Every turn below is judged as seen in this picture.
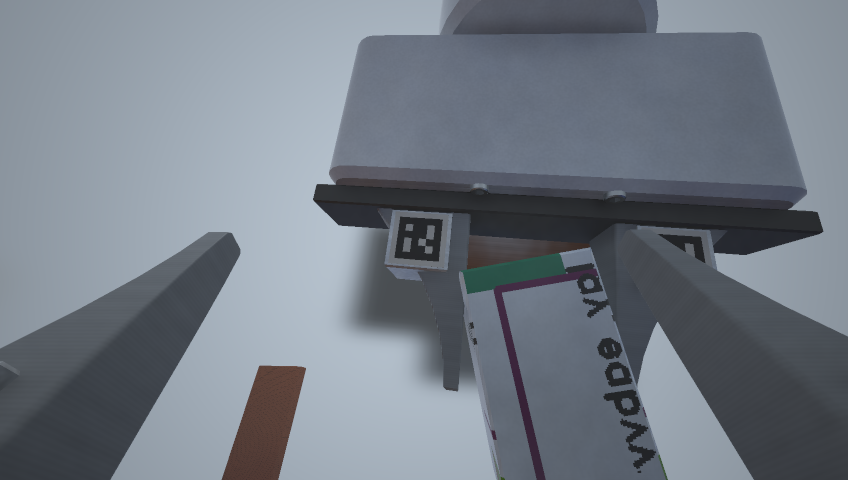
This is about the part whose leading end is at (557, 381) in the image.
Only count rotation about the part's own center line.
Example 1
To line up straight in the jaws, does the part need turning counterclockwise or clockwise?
clockwise

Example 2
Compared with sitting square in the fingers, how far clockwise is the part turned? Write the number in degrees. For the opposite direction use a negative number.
-15
